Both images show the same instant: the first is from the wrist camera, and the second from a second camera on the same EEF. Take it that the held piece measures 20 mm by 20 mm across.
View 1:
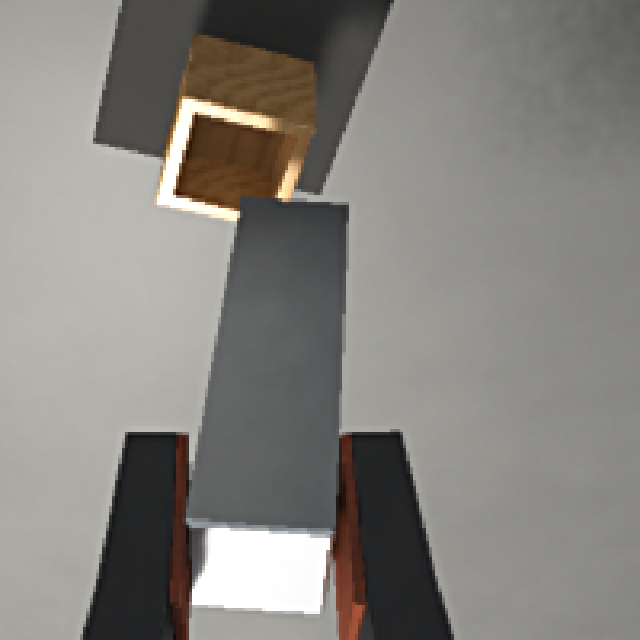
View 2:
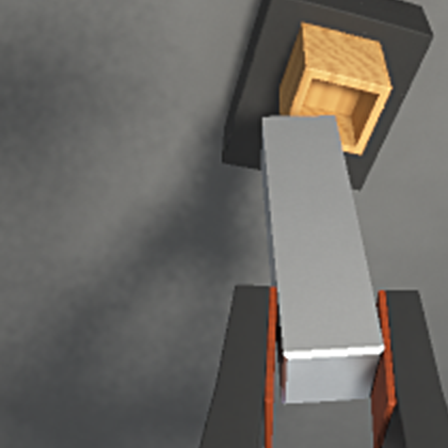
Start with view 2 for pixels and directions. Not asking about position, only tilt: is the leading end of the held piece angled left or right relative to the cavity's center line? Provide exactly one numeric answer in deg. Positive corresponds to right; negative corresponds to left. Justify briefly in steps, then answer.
Leading end at (297, 142)
50 mm back along its center line: (316, 280)
If it were straight, that would be at (304, 277)
The difference has a component of 11.4 px right
At about 4.34 px/mm, that's 11.4 / 4.34 = 2.6 mm
Its tail end leans asin(2.6 / 50) = 3° that way, so its leading end points left
=> -3

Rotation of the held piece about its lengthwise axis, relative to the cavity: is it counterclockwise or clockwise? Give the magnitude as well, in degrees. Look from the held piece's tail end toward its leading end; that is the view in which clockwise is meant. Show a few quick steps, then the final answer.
Across its leading end, its midline runs from (264, 143) to (329, 142)
Matched to the cavity, that would run from (265, 137) to (328, 148)
So it's rolled about 14° counterclockwise
=> 14° counterclockwise

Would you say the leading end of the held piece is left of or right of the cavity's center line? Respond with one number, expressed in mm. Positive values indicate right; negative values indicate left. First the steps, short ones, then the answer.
Leading end at (297, 142), cavity at (335, 113)
Gap along the axis ≈ 19.4 mm
Pushed straight in, it lands at (294, 103)
Its miss has a component of 39.1 px left
Scale that way ≈ 3.27 px/mm
Offset = 39.1 / 3.27 = 12.0 mm
=> -12.0

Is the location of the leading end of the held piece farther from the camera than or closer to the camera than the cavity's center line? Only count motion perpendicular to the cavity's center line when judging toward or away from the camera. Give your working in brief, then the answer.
View 2: leading end at (297, 142), cavity at (335, 113)
View 1: leading end at (293, 240), cavity at (233, 167)
Let g be the gap along the axis, d the offset away from view 2's camera, and s the offset to the right in view 2
s ≈ -12.0 mm
In view 2 it looks 6.7 mm out along the axis: 0.59 g + 0.81 d + 0.04 s = 6.7
In view 1 it looks 13.0 mm out along the axis: 0.56 g - 0.81 d + 0.18 s = 13.0
Solving: g = 19.4 mm, d = -5.3 mm
=> Closer
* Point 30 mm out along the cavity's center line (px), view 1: (224, 258)
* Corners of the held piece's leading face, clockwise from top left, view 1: (245, 197), (344, 204), (338, 281), (245, 274)
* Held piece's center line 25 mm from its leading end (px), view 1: (284, 326)
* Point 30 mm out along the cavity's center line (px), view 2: (343, 177)
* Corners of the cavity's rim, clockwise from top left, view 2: (312, 77), (379, 94), (356, 147), (291, 133)
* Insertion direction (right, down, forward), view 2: [-0.05, -0.72, 0.69]
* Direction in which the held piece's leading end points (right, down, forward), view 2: [-0.10, -0.73, 0.67]
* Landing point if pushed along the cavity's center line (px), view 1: (293, 183)
